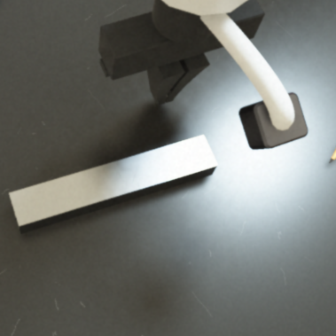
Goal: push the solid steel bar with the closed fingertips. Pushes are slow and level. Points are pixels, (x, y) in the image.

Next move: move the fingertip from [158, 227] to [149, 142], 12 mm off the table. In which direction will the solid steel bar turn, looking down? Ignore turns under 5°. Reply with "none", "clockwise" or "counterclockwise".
counterclockwise
